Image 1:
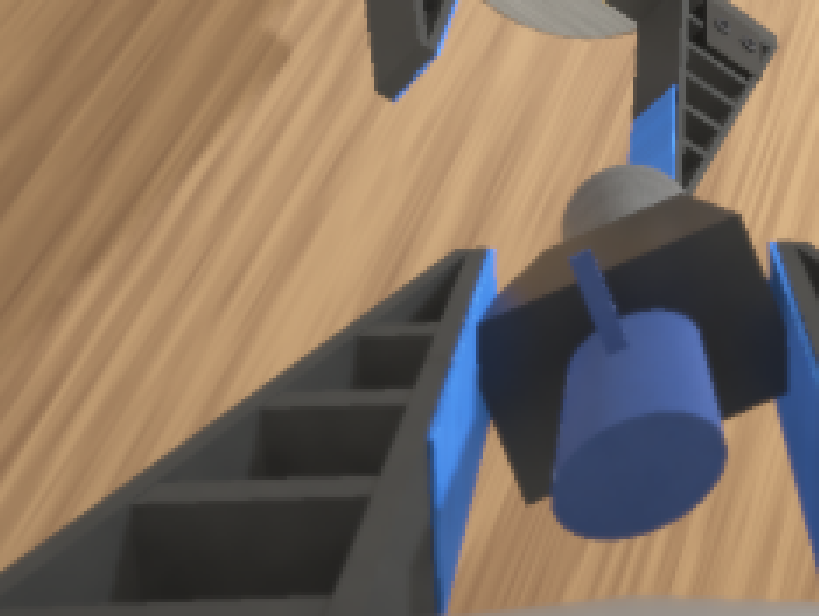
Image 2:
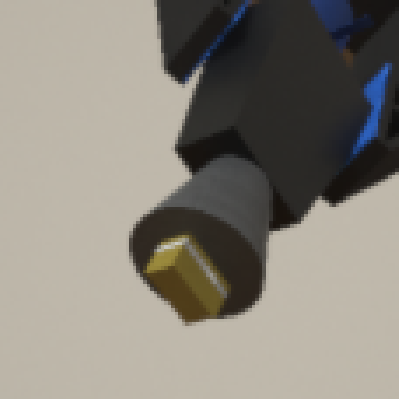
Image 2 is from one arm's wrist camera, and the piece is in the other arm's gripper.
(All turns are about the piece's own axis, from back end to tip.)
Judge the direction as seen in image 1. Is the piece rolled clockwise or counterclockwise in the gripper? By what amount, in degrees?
Counterclockwise, 21°

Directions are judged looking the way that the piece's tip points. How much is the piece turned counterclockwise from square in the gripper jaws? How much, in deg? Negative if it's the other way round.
21
